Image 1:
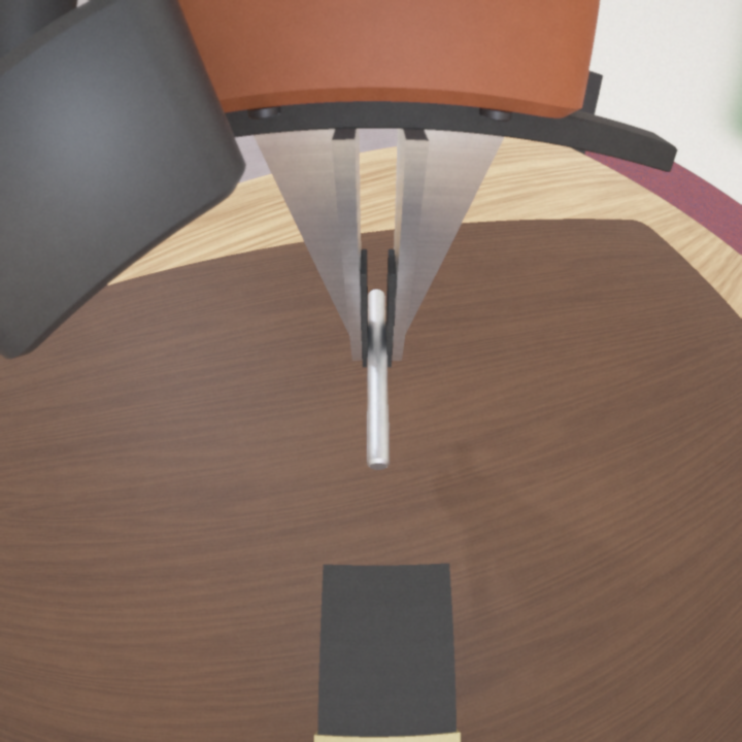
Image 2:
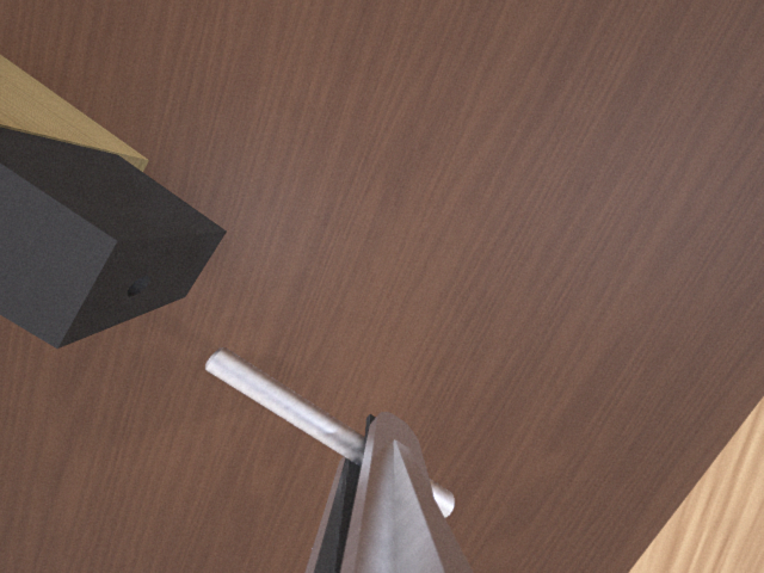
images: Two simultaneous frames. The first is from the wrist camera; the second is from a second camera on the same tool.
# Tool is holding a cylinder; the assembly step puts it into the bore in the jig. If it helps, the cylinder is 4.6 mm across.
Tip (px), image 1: [378, 466]
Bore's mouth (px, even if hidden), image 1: [389, 575]
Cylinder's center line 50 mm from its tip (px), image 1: [376, 299]
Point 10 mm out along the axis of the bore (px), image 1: [388, 528]
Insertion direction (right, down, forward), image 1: [0.00, 0.77, -0.64]
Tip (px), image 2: [213, 356]
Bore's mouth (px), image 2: [138, 286]
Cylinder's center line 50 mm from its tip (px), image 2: [440, 500]
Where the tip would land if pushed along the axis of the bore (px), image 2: [104, 287]
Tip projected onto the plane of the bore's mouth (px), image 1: [378, 567]
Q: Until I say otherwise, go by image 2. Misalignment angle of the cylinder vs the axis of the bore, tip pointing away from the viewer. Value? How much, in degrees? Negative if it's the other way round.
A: 0
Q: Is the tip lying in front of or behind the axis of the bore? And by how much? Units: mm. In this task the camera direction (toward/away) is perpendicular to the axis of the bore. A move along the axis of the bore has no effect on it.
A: In front, 8.4 mm
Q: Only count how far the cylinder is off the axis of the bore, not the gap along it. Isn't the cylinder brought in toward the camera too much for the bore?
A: Yes
